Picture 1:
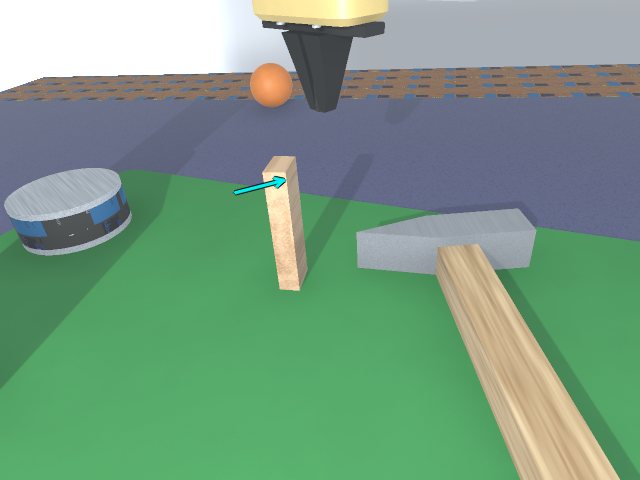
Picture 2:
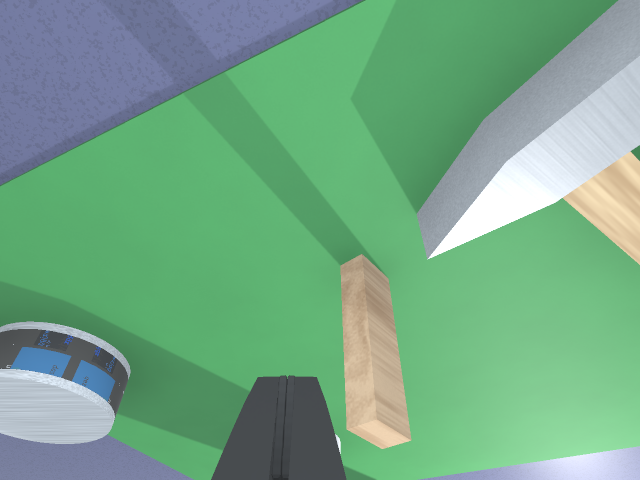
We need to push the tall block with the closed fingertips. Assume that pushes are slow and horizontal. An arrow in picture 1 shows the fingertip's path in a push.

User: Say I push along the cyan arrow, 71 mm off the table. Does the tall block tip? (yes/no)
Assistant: yes

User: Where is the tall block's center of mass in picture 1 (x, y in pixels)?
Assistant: (287, 225)
